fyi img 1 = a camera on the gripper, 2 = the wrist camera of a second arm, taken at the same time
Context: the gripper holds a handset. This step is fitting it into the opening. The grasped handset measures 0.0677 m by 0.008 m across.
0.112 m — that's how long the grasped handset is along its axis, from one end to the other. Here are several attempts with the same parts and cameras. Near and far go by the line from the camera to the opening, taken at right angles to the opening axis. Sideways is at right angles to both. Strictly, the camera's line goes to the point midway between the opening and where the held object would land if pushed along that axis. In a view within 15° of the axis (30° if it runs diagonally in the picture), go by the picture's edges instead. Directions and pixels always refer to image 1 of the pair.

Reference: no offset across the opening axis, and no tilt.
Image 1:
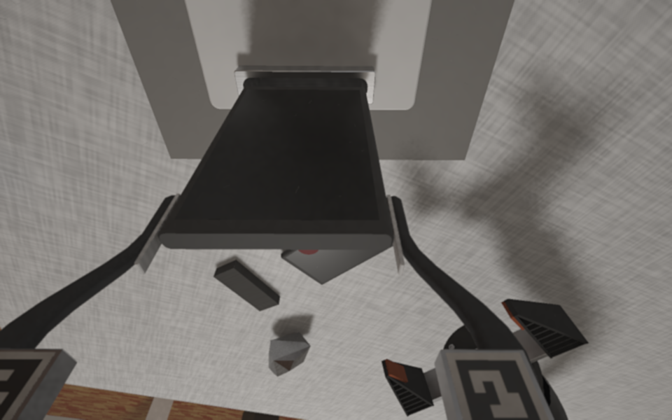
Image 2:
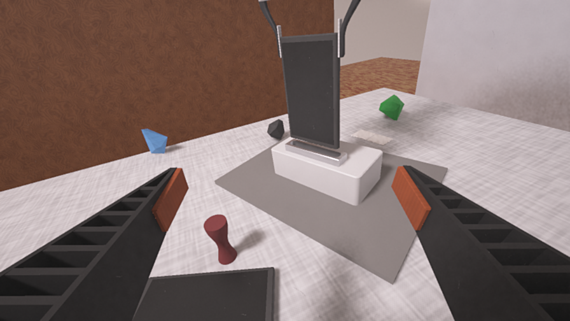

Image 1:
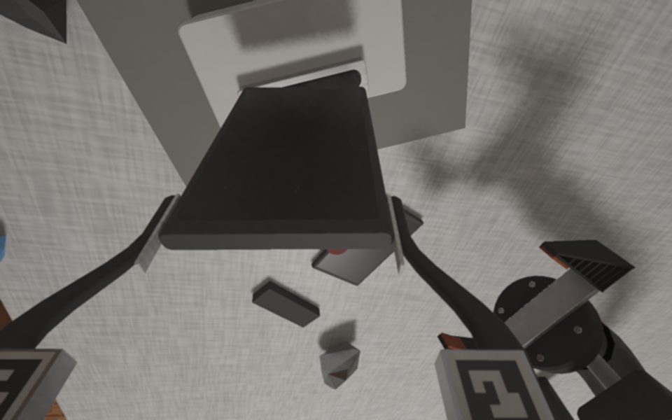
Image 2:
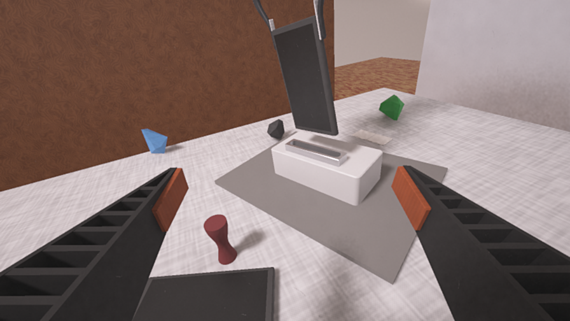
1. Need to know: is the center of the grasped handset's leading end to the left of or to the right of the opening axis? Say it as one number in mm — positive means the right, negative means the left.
-0.3
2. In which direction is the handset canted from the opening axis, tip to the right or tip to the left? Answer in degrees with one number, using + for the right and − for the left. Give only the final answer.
8
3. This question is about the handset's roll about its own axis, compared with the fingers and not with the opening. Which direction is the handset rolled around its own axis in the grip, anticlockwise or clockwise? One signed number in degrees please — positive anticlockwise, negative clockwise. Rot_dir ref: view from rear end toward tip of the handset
1
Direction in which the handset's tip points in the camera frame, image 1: [0.00, -0.65, 0.76]

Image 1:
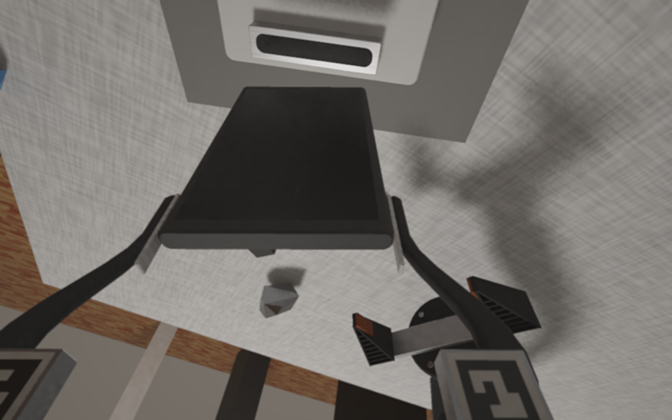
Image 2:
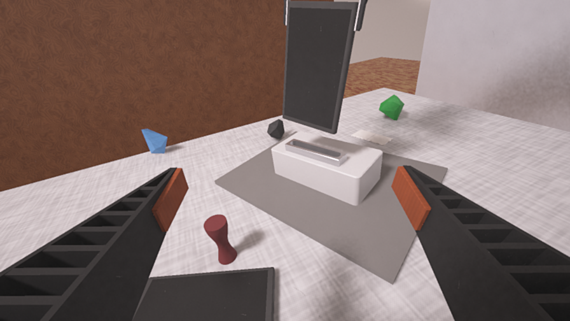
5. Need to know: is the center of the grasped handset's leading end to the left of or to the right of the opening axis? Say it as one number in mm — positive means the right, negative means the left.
5.2
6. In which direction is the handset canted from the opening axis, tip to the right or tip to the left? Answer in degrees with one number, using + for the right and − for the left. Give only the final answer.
-4
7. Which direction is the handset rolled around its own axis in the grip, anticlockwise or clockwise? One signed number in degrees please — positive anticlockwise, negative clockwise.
0
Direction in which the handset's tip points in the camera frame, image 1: [0.00, -0.65, 0.76]

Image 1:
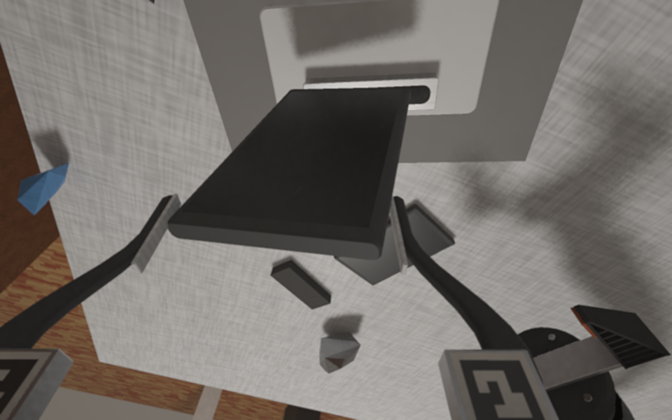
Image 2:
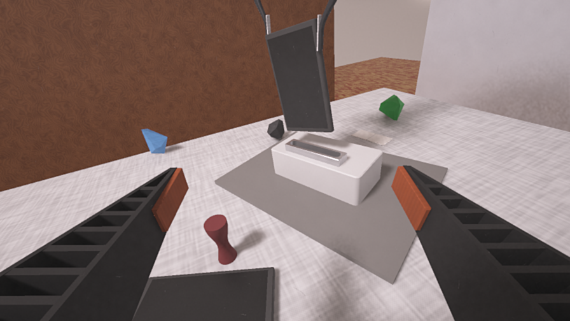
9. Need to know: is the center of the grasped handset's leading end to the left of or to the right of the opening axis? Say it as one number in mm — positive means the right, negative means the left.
-12.7
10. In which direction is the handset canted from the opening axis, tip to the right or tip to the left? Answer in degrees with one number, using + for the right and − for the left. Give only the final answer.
9
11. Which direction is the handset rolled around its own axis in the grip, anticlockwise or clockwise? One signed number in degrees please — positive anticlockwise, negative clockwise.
7
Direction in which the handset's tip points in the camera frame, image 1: [0.24, -0.64, 0.73]

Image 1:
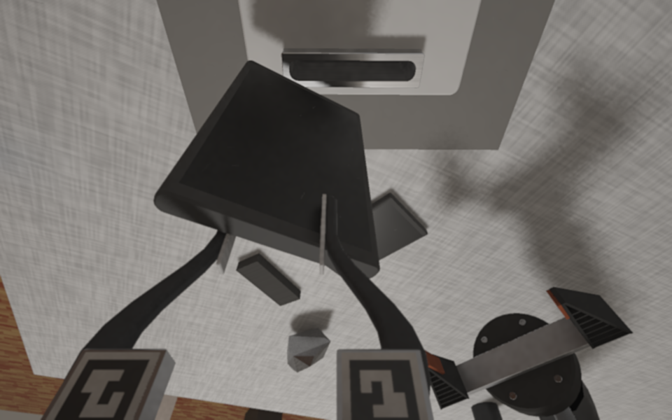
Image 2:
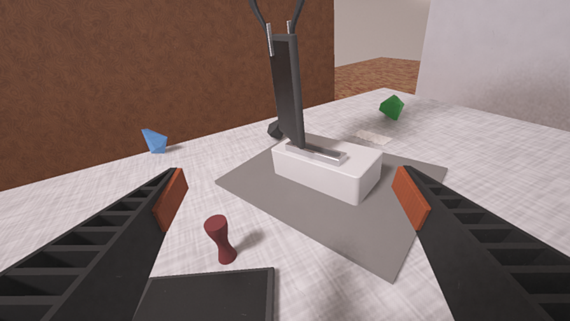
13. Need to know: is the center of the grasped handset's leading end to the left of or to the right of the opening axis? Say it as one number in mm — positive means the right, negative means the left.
-25.6
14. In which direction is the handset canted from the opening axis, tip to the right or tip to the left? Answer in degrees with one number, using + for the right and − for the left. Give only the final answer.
0
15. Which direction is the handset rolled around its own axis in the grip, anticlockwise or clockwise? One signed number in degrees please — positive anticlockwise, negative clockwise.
-27
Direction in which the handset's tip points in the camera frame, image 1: [0.00, -0.65, 0.76]

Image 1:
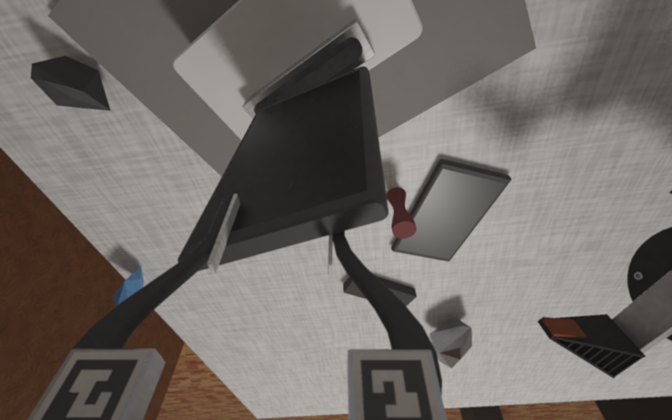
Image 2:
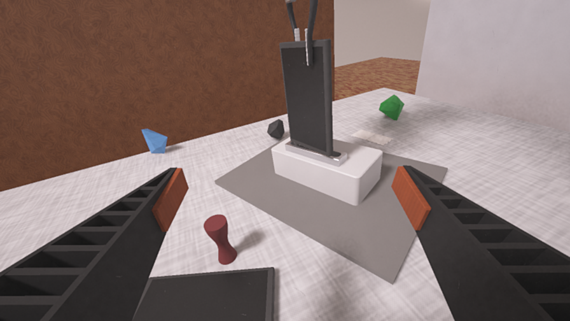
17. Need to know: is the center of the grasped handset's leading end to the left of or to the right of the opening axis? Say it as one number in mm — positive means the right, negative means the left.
4.3
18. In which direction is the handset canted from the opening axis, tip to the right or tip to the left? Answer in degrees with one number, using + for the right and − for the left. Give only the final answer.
2
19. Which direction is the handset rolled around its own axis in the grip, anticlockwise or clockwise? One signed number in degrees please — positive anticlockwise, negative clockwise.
23
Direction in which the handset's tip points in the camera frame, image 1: [0.04, -0.65, 0.76]
